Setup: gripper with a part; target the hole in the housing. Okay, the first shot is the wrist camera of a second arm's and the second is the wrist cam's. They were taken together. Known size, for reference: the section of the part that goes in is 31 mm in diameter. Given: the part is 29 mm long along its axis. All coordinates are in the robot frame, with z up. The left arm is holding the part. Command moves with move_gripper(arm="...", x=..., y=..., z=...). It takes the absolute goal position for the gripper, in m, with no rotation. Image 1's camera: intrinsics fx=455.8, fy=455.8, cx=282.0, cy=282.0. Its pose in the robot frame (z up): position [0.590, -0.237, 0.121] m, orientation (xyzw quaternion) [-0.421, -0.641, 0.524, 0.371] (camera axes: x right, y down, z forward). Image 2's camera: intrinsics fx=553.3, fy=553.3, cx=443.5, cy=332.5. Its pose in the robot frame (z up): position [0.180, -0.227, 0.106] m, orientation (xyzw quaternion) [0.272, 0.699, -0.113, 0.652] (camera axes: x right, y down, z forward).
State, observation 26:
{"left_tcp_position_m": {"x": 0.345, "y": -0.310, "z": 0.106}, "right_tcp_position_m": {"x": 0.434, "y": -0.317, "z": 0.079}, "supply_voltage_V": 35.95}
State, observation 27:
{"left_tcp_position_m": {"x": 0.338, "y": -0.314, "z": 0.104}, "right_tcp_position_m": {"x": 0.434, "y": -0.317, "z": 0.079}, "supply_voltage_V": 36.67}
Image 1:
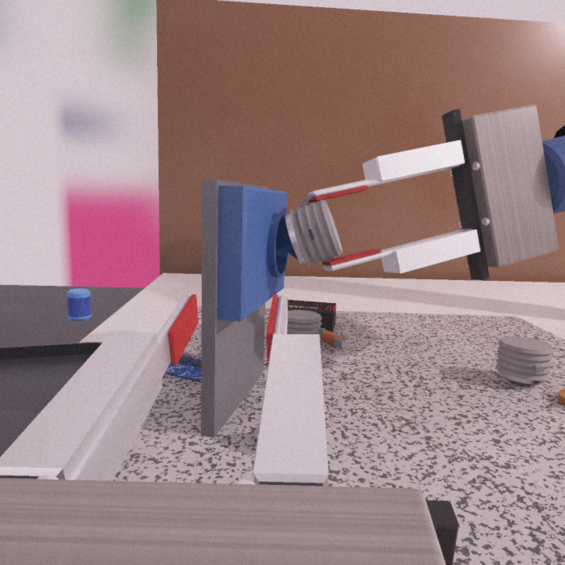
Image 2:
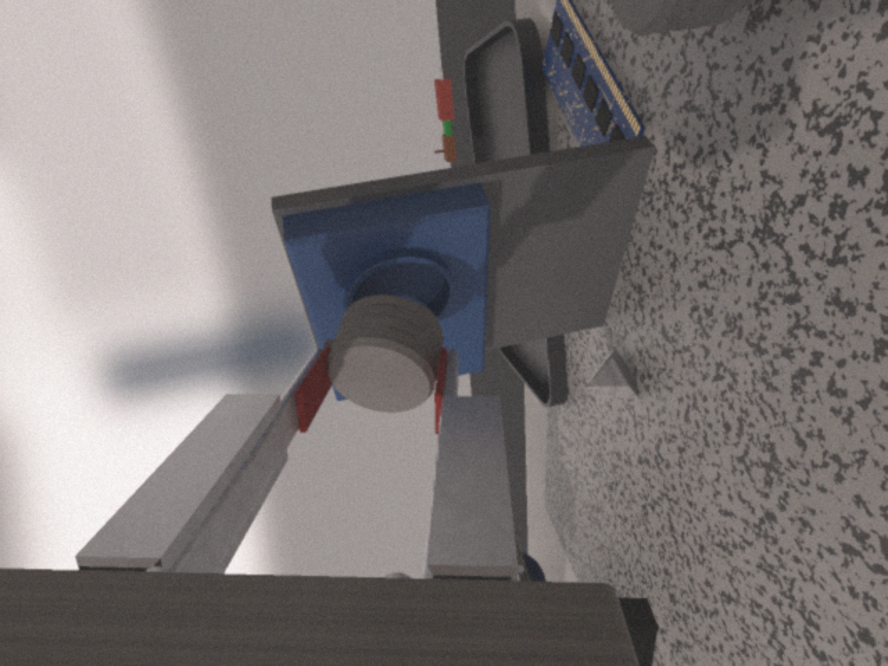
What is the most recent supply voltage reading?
36.67 V

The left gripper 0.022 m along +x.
move_gripper(arm="left", x=0.360, y=-0.314, z=0.104)

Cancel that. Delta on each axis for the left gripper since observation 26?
{"x": -0.007, "y": -0.004, "z": -0.002}

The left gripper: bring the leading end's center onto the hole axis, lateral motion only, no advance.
move_gripper(arm="left", x=0.334, y=-0.315, z=0.102)
